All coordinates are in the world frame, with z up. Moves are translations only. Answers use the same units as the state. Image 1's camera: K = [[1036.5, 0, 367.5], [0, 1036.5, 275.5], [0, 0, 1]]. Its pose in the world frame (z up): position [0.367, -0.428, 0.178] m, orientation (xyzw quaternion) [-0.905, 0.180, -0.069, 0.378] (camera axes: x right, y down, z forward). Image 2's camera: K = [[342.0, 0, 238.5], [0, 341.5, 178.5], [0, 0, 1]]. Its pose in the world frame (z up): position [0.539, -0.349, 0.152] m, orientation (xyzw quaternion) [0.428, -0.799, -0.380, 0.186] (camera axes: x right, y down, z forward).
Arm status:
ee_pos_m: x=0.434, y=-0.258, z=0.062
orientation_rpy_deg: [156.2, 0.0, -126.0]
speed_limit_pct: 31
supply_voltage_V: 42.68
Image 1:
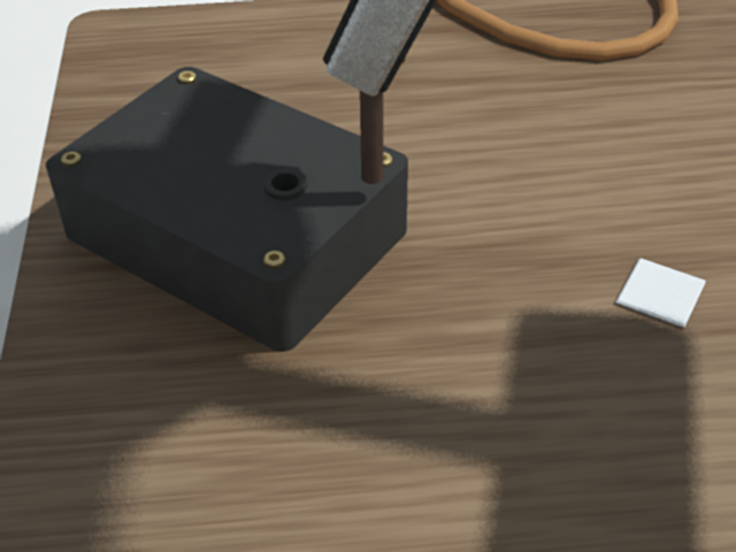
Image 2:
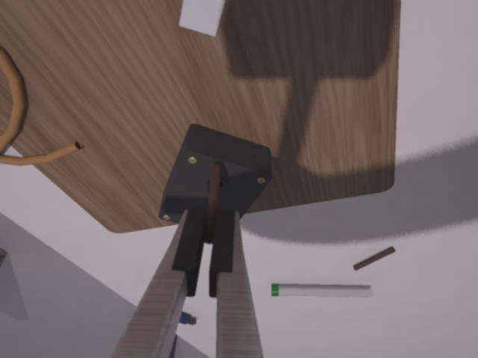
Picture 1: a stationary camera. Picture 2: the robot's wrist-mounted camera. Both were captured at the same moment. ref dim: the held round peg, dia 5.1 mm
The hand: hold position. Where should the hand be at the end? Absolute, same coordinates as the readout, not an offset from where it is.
x=0.434, y=-0.258, z=0.062
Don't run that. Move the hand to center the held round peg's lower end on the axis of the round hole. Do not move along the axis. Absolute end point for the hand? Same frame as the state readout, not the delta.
x=0.417, y=-0.246, z=0.062
